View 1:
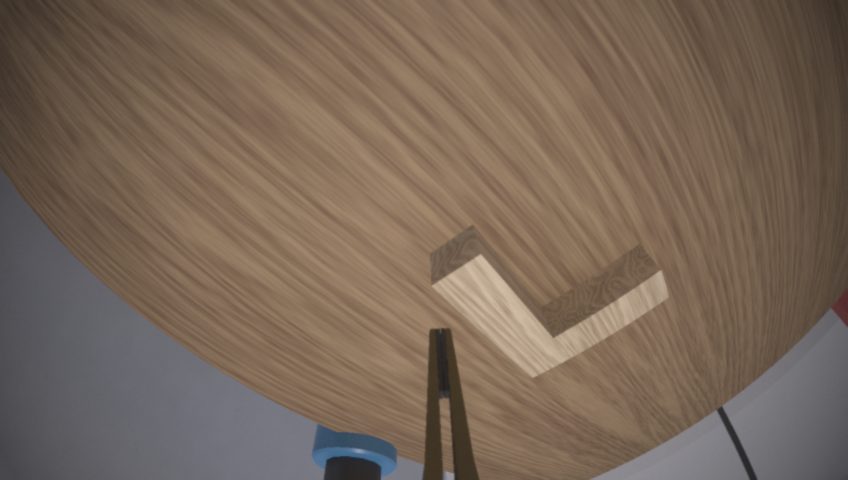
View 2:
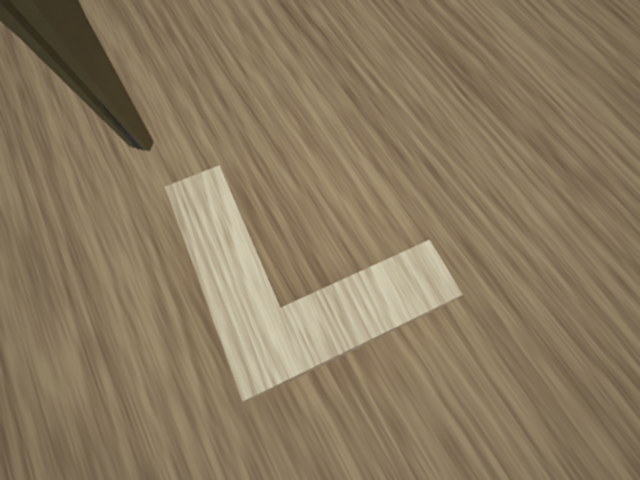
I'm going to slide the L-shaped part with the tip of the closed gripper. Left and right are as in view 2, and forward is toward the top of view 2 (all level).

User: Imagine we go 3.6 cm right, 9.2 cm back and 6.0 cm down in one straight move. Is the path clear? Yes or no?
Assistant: No
